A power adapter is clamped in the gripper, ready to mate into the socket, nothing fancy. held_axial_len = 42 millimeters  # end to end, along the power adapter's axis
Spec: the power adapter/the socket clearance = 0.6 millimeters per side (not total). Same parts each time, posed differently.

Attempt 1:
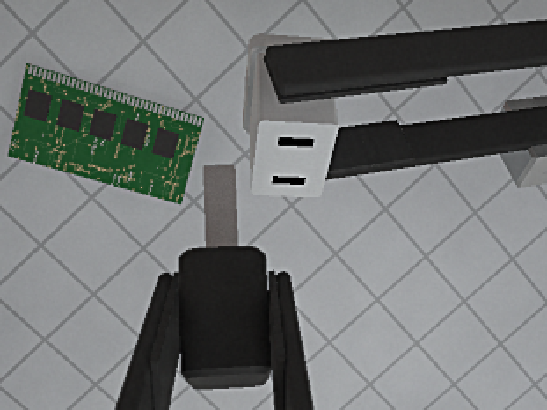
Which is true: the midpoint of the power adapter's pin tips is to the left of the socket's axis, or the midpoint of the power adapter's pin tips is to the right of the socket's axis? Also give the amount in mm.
left, 15 mm

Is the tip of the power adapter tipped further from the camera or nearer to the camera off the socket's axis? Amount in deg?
nearer, 15.7 degrees

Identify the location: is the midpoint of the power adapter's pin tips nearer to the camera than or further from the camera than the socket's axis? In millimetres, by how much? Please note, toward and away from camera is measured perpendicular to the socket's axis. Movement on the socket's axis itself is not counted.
nearer, 2 mm

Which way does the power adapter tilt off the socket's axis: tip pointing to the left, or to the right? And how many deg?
left, 1.0 degrees

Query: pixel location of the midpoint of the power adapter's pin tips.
[220, 178]

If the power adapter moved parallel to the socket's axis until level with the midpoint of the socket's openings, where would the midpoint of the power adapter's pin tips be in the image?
[220, 157]

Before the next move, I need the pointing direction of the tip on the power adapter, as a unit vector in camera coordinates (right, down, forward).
[-0.07, -0.97, 0.24]

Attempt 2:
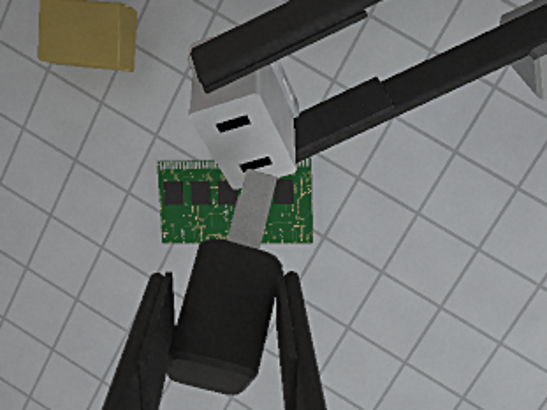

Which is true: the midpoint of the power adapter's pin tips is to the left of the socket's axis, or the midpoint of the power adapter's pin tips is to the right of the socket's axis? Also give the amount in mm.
right, 3 mm

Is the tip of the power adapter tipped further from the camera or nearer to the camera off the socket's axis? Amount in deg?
nearer, 16.7 degrees

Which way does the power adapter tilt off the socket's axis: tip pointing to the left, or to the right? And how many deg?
right, 12.6 degrees

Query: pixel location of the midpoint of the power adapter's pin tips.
[257, 187]

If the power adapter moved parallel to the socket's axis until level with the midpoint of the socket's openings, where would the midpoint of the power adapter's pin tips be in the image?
[257, 144]

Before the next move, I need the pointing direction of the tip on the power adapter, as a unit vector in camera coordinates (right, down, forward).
[0.19, -0.91, 0.35]

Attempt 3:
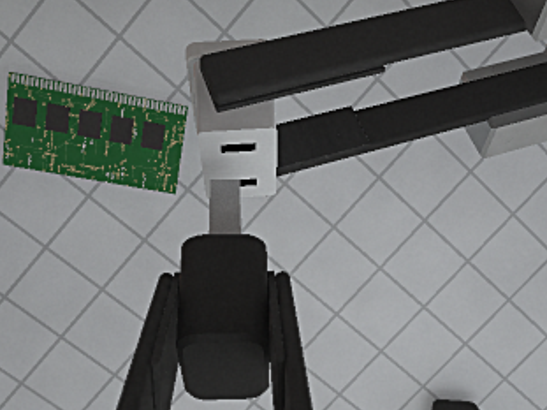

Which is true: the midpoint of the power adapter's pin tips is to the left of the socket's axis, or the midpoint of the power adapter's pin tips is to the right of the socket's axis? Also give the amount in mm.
left, 3 mm

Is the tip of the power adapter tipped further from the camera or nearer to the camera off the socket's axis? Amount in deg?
further, 7.3 degrees

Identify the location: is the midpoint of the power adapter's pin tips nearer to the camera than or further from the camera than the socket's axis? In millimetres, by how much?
further, 3 mm

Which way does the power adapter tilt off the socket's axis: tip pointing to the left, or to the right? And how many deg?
right, 3.6 degrees

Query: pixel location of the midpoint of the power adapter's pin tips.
[226, 200]

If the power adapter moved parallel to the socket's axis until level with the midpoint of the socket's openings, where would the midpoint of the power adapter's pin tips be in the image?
[224, 176]

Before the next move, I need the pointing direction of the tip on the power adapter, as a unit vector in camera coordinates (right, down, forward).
[-0.06, -0.83, 0.56]

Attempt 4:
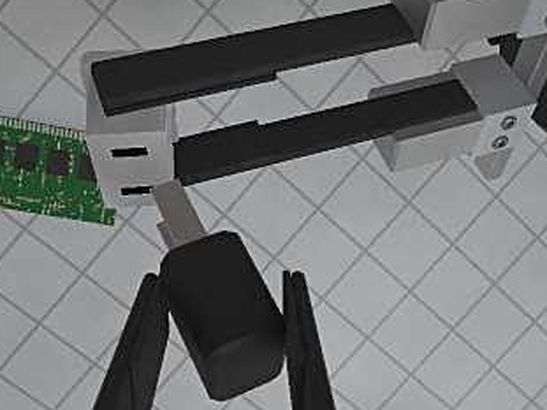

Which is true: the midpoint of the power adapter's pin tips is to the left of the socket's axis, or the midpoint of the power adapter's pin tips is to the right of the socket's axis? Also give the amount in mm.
right, 7 mm

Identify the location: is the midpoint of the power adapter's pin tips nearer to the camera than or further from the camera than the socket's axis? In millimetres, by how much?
nearer, 2 mm

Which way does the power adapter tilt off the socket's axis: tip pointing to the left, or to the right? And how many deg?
left, 19.0 degrees

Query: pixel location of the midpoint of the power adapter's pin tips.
[166, 202]

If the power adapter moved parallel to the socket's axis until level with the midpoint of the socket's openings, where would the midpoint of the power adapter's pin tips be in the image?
[165, 167]

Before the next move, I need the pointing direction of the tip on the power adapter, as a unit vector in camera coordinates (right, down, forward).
[-0.46, -0.79, 0.41]

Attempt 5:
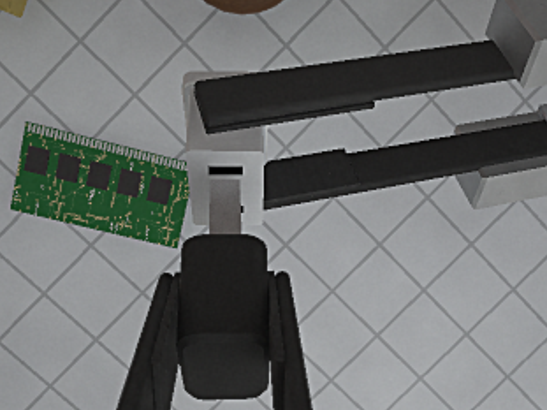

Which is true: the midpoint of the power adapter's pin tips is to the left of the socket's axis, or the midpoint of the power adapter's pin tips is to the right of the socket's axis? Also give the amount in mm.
0 mm

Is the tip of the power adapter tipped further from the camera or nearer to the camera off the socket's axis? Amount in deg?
0.0 degrees

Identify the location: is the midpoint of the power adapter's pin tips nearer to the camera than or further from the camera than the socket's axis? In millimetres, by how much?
0 mm

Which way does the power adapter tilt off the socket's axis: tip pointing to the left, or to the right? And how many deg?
0.0 degrees

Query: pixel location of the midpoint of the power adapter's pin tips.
[226, 200]

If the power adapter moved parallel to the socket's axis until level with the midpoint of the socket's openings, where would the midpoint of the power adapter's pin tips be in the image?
[226, 190]

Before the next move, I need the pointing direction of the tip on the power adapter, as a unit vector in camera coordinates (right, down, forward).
[-0.06, -0.83, 0.56]

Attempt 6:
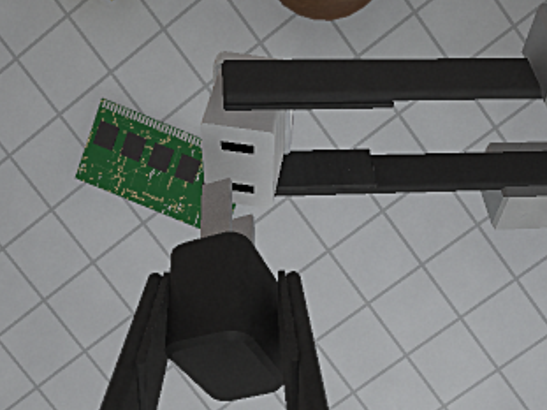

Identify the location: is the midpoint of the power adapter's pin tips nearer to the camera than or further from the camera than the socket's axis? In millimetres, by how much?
0 mm

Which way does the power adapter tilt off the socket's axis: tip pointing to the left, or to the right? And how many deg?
left, 11.1 degrees

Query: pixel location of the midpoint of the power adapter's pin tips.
[229, 200]

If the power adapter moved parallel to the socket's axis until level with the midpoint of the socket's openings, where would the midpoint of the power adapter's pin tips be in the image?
[238, 166]

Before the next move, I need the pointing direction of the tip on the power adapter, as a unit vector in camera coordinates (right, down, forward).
[-0.06, -0.83, 0.56]

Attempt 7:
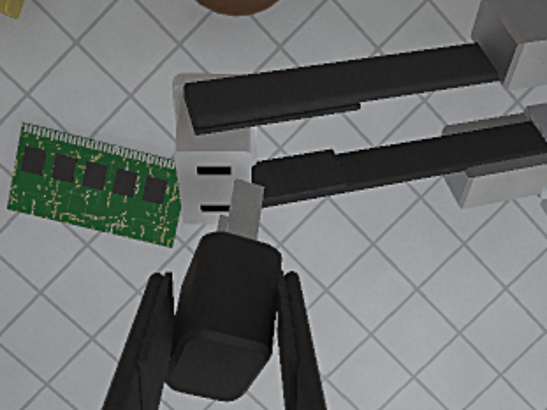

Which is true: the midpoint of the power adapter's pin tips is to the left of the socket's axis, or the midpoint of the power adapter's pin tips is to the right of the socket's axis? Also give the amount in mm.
right, 6 mm

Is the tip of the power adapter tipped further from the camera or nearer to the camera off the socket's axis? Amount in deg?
0.0 degrees

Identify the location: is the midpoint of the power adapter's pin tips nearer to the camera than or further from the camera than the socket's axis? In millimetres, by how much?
nearer, 3 mm

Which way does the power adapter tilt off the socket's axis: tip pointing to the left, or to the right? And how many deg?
right, 7.0 degrees

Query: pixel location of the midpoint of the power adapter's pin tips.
[241, 201]

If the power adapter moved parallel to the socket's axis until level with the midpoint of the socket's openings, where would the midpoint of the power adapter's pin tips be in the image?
[240, 183]

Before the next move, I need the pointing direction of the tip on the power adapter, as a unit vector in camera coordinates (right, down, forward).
[0.06, -0.82, 0.57]
